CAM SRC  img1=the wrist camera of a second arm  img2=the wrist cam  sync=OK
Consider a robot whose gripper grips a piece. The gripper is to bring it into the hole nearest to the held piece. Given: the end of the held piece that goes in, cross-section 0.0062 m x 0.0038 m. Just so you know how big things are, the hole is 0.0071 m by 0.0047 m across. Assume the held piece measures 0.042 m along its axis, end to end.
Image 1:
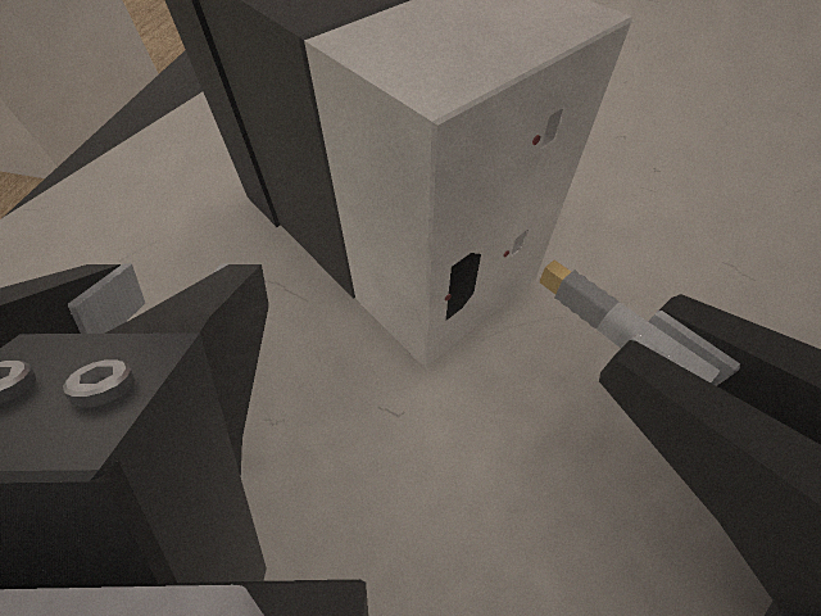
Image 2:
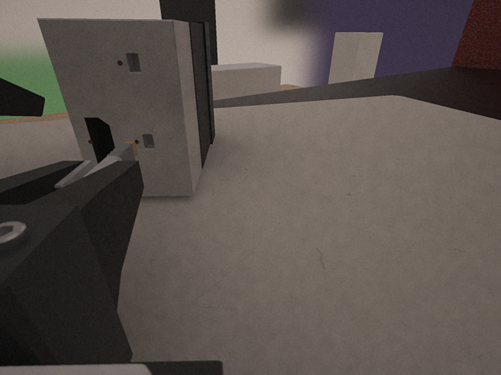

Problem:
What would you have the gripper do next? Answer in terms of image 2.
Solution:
Move the piece 3.3 mm right and 1.4 mm down in the image. Then push it straight in.
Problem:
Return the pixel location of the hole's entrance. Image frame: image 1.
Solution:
(519,243)
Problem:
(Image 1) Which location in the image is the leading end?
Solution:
(546,271)
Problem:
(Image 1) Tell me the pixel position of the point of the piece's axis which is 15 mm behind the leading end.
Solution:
(596,307)
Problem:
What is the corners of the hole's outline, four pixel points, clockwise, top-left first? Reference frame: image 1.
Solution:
(516,238), (528,229), (522,248), (511,256)
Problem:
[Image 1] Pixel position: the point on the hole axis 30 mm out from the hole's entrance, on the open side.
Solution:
(615,312)
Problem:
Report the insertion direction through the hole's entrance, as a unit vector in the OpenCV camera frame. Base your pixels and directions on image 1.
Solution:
[-0.66, -0.62, 0.43]
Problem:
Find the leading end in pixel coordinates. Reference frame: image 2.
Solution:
(132,147)
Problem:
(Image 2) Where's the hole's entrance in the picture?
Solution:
(148,141)
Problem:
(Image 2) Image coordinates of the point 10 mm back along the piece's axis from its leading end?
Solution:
(123,156)
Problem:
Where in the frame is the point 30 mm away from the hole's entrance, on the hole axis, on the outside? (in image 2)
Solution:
(124,169)
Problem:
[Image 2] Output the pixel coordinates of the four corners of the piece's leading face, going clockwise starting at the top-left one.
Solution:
(126,141), (135,141), (138,154), (129,154)
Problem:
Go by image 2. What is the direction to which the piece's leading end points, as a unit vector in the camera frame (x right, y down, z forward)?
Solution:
[-0.02, -0.50, 0.87]
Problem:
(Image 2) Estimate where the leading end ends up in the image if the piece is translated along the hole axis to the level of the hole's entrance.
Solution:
(140,138)
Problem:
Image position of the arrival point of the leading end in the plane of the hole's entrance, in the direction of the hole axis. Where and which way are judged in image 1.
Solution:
(512,246)
